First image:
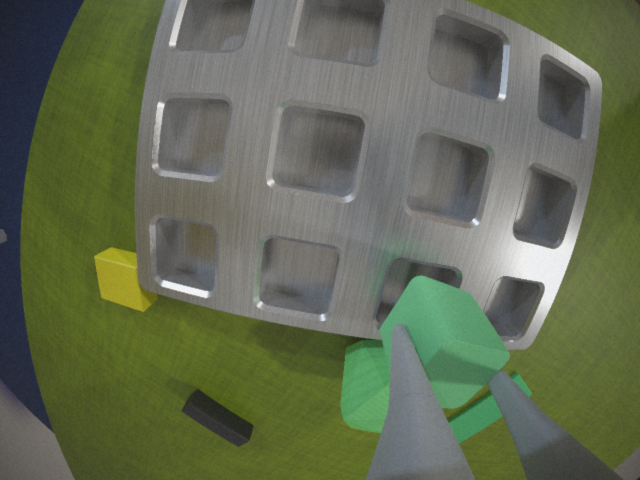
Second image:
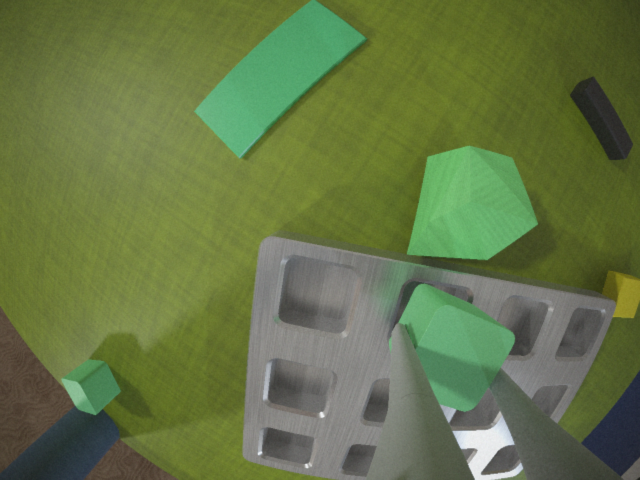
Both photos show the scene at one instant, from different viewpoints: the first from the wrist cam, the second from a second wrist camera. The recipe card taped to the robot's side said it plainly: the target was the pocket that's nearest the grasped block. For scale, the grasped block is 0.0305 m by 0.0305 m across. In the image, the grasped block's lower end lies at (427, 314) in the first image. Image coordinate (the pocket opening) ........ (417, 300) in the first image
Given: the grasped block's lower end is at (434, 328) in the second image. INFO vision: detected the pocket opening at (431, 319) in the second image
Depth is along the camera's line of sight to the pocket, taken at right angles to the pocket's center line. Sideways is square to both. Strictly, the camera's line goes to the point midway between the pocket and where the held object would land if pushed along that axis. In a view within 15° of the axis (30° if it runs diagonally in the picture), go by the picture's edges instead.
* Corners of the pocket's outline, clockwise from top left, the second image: (407, 280), (472, 292), (450, 352), (389, 344)
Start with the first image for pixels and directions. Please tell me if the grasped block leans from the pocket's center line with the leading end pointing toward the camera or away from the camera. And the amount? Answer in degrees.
8.3 degrees toward
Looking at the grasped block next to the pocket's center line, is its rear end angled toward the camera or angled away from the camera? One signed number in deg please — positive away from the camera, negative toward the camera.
8.3
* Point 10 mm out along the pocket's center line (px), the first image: (423, 312)
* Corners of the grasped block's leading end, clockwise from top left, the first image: (415, 272), (475, 294), (435, 347), (376, 332)
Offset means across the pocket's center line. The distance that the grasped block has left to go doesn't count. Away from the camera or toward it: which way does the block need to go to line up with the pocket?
toward
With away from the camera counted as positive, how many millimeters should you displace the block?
-1 mm
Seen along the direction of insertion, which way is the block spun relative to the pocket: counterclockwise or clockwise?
It's spun clockwise.
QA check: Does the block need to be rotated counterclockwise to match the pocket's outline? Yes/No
Yes
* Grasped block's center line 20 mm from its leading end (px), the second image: (447, 346)
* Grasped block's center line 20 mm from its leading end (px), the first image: (442, 350)
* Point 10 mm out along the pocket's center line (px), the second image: (437, 329)
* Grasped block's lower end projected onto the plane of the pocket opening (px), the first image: (420, 301)
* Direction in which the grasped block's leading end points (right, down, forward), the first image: [0.01, -0.43, 0.90]
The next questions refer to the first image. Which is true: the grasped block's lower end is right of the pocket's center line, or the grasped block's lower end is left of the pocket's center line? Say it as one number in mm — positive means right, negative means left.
1
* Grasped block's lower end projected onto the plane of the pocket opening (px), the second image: (428, 317)
